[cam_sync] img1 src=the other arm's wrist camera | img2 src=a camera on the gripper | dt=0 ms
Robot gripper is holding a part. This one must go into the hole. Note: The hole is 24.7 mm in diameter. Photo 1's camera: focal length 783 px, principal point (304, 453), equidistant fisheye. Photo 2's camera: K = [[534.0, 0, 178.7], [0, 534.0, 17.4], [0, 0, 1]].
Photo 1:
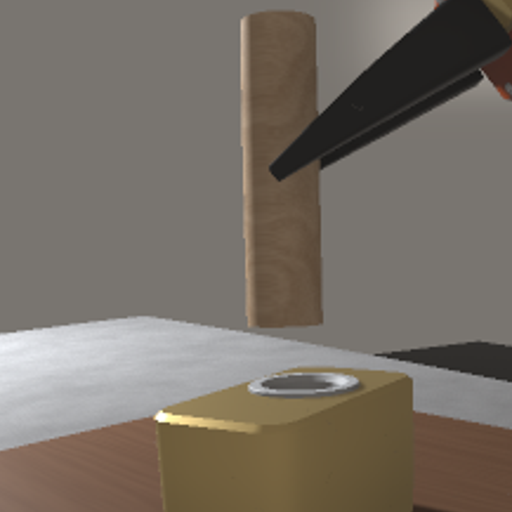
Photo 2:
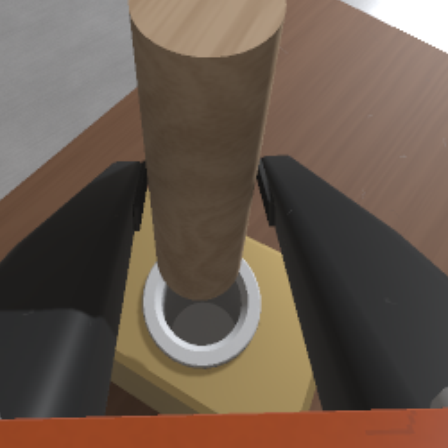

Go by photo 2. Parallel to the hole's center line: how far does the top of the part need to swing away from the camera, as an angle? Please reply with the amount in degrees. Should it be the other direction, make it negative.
1
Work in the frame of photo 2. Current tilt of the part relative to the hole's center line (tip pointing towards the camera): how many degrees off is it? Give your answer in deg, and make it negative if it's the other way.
-1
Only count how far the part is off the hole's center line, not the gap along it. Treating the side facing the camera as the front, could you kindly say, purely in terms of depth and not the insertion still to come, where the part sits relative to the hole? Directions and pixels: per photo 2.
Behind it
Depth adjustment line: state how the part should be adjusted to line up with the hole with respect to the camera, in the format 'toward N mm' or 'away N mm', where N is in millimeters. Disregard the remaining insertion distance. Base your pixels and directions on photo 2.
toward 5 mm
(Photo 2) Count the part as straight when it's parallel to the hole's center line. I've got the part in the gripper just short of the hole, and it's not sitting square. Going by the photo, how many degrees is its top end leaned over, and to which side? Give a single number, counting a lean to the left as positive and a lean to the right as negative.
-2°
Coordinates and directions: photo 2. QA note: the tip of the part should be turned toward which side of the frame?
Right
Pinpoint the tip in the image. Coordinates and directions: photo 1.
(285, 324)
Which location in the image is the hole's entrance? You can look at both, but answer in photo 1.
(303, 382)
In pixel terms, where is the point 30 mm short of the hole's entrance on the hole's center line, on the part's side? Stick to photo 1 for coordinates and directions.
(300, 290)
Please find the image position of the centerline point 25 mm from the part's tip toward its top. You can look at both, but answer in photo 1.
(283, 247)
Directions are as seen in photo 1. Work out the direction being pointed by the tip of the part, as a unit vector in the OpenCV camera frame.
[0.02, 0.97, 0.24]
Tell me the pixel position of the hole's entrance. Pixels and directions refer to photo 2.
(201, 298)
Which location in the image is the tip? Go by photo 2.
(198, 254)
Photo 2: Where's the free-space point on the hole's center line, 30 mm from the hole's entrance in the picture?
(198, 258)
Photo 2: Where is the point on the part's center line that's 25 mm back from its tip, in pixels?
(200, 216)
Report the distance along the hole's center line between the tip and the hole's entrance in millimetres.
19 mm
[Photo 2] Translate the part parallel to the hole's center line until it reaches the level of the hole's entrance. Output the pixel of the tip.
(200, 279)
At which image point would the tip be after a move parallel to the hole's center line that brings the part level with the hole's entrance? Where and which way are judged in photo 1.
(287, 382)
